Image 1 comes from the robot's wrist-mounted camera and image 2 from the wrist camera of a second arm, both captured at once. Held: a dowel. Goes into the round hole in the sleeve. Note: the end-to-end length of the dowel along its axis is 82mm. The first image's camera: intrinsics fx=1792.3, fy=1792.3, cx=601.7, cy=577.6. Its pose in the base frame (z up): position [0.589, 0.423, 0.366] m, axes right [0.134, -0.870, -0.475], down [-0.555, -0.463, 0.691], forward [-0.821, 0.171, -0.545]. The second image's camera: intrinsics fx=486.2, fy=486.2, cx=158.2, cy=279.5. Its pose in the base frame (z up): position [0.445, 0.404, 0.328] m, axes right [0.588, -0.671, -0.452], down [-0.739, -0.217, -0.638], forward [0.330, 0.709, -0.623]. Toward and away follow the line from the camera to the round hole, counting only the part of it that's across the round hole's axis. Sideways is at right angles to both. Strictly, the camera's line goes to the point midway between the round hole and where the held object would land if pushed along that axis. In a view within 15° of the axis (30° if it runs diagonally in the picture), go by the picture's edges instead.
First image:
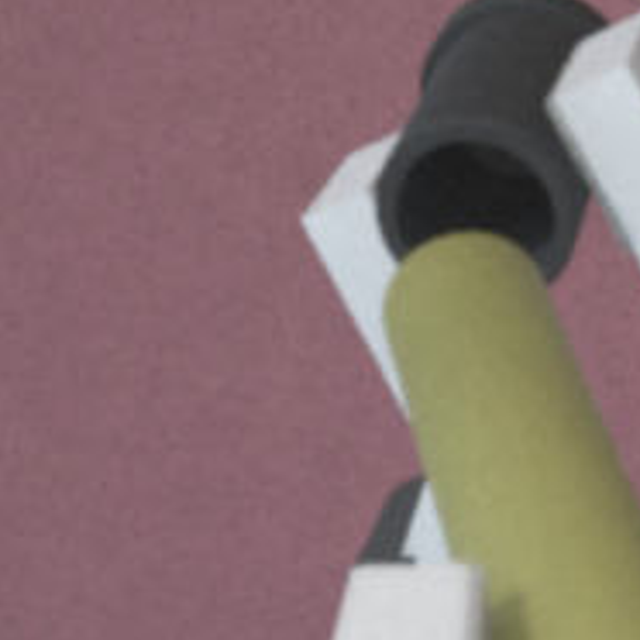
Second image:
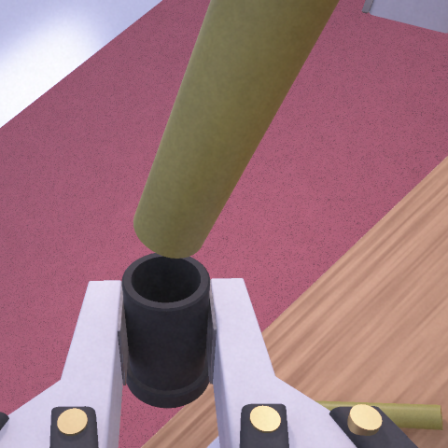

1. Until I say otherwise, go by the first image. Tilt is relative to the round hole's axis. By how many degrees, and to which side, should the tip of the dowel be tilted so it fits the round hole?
20° to the right

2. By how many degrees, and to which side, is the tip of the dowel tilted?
20° to the left

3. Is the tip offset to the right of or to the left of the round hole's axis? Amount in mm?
right, 2.0 mm

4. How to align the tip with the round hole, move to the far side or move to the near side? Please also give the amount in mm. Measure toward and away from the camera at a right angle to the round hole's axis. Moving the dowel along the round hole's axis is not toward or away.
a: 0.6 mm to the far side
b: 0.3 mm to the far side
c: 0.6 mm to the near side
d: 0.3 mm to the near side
c
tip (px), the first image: (464, 308)
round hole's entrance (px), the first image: (475, 217)
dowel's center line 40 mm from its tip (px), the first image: (578, 622)
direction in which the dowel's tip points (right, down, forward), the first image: [-0.24, -0.61, 0.76]
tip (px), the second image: (169, 228)
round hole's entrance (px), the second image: (165, 278)
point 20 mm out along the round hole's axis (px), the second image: (164, 192)
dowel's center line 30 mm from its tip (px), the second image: (236, 81)
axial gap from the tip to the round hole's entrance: 13.7 mm
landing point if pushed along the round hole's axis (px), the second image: (169, 284)
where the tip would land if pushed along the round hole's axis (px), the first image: (494, 233)

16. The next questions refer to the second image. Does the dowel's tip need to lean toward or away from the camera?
It needs to lean toward the camera.
